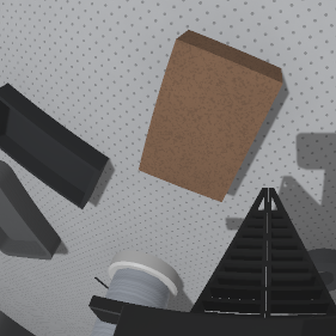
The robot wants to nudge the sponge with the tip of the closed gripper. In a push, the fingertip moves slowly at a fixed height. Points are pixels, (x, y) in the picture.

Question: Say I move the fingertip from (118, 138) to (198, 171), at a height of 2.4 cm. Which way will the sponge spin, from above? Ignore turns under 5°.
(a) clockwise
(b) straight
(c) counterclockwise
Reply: c
